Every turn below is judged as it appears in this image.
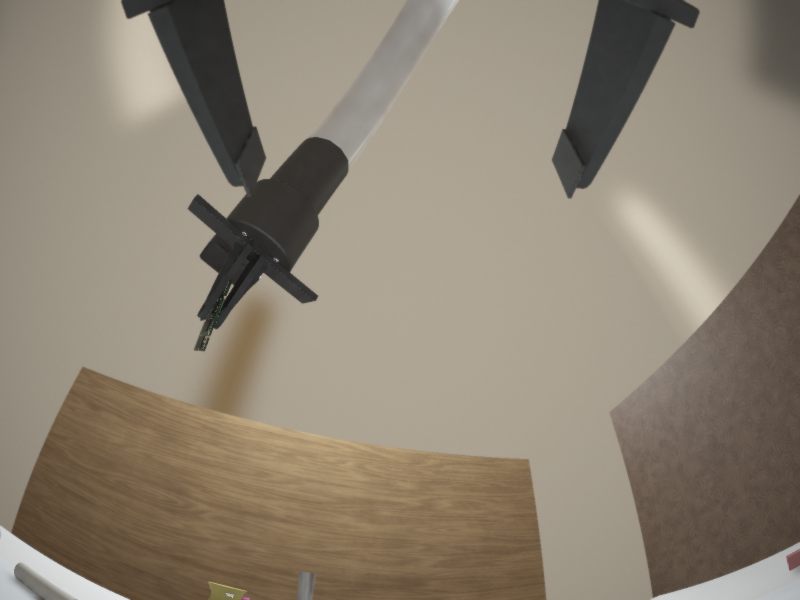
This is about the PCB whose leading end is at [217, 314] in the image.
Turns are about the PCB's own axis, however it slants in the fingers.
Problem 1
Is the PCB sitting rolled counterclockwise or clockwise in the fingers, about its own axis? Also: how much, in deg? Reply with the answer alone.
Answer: counterclockwise, 10°
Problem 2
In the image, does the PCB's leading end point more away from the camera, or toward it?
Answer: toward
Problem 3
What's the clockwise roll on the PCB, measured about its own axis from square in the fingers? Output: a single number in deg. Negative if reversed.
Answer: -10
